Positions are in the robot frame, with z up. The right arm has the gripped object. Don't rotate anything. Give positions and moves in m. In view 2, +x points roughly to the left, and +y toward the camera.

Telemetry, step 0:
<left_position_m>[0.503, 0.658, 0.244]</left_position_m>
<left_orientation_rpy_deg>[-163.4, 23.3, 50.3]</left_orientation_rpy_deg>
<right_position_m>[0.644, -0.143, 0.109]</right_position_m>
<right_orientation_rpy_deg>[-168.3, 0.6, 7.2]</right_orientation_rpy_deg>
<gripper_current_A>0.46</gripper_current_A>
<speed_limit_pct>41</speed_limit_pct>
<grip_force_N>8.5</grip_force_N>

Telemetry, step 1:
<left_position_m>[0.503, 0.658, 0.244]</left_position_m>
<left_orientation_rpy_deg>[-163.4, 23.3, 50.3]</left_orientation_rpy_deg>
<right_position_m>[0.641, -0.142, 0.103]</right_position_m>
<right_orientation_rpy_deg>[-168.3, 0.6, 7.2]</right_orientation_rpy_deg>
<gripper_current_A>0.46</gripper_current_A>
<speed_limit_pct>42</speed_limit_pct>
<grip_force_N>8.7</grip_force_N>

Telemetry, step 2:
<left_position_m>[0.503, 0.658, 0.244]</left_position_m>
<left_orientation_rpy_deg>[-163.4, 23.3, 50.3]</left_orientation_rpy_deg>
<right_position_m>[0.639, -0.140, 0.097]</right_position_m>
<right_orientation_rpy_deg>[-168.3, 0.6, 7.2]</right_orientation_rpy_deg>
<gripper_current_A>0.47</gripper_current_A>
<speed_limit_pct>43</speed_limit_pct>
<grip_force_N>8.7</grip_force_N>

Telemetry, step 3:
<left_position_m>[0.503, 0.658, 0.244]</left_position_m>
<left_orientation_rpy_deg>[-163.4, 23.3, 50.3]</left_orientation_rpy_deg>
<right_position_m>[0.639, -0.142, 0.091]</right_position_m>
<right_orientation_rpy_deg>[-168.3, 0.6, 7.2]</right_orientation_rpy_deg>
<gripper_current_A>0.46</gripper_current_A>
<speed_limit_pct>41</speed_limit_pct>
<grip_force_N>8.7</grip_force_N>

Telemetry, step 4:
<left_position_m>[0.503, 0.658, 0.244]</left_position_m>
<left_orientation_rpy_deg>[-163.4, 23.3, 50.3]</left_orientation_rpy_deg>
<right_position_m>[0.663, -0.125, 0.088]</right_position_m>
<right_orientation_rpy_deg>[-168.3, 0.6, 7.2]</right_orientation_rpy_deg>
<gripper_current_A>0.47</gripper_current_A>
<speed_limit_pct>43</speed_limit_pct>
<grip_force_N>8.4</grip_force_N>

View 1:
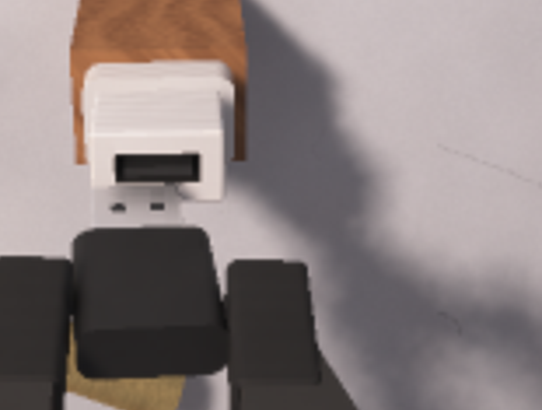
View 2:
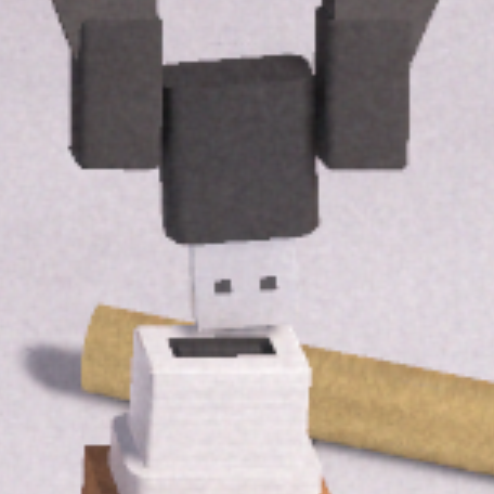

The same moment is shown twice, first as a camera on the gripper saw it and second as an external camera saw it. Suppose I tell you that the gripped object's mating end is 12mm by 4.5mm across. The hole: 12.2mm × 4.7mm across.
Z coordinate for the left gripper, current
0.244 m
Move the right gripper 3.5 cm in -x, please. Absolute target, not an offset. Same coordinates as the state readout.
[0.628, -0.125, 0.088]
